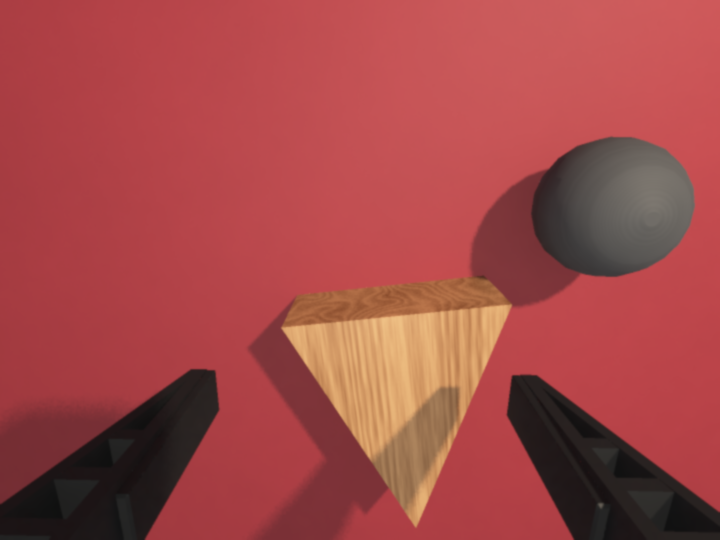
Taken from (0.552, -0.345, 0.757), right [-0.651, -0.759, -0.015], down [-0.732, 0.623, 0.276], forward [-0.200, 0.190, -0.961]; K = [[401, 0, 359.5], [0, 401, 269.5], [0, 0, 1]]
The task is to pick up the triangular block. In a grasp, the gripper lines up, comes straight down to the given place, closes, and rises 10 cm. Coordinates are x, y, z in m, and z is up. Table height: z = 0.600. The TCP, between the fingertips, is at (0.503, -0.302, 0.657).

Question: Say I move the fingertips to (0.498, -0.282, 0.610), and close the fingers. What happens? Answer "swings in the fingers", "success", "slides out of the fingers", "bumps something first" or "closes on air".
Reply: bumps something first

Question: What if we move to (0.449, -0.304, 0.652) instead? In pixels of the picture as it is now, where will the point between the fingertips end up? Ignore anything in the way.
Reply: (477, 493)

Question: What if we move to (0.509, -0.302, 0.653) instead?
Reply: (349, 371)

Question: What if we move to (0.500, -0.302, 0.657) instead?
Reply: (369, 399)

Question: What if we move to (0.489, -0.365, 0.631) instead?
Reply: (539, 265)
